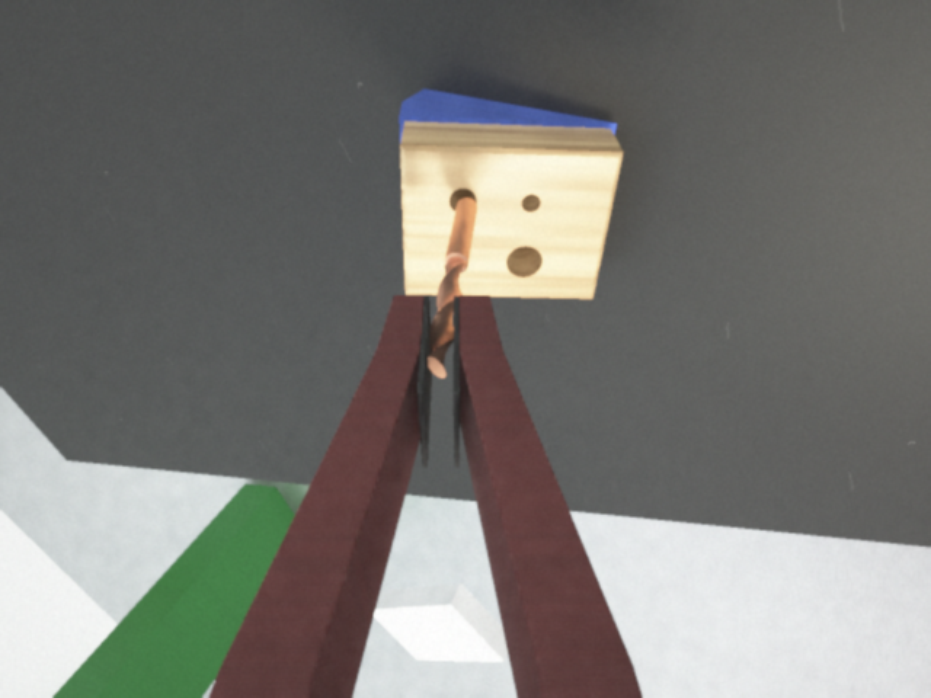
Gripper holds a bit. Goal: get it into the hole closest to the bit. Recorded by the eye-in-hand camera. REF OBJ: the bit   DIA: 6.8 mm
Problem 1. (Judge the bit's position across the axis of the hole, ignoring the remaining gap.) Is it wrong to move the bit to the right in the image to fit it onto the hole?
Yes
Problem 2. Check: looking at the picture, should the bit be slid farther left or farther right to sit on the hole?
Farther left
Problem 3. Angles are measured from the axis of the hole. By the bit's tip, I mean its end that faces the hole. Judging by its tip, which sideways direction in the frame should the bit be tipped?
Left
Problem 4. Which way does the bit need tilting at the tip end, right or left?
Left
